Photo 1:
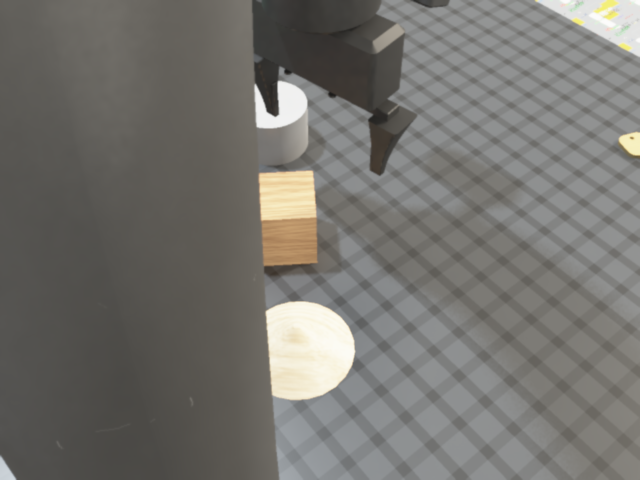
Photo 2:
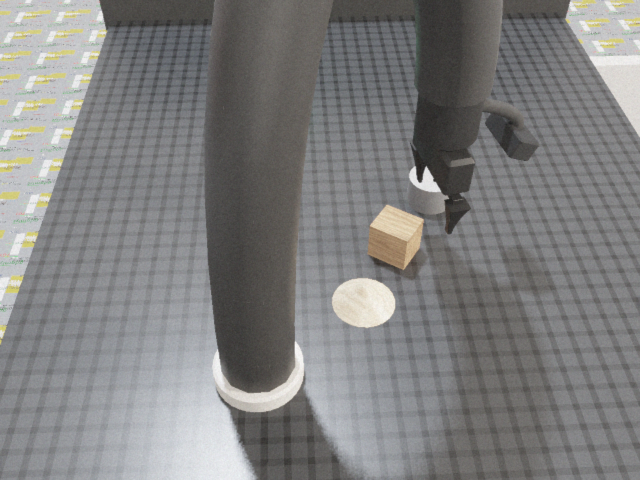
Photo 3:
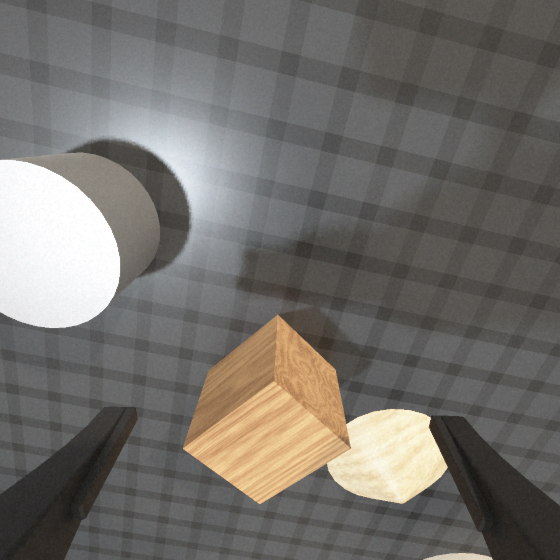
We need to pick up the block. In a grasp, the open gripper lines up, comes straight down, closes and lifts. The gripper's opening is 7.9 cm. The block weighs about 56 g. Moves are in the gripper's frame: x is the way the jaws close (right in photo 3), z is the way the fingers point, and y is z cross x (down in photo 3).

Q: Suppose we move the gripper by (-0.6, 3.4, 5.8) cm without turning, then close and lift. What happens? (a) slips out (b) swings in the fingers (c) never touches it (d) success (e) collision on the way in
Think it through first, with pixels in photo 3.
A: Open fingertips: (185, 375) and (356, 380)
Their height above the table: 1.2 cm
Way in: clear.
The fingers overlap it by 3.5 cm from their tips.
Width at the pads: 5.9 cm
Once gripped, the pads press on it about 15° from head-on.
Weight: about 56 g
Center of mass: (269, 403), 0.5 cm horizontally from the middle of where it's gripped
The pads can hold that.
Answer: d
